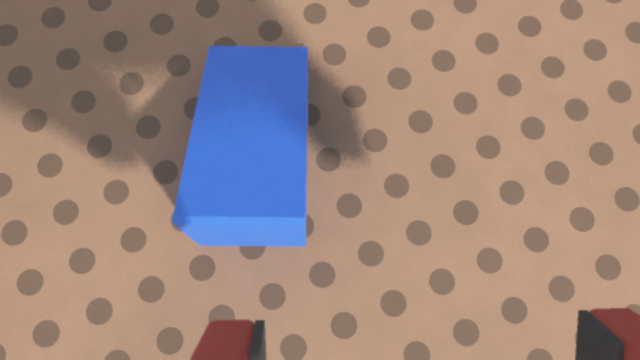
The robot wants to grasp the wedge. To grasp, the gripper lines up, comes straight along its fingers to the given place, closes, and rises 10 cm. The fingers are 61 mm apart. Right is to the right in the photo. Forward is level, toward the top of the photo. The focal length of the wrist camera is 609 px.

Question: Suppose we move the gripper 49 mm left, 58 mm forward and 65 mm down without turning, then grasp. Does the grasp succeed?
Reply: Yes.

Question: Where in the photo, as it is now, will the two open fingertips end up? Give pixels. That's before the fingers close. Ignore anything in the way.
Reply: (132, 164) and (322, 159)
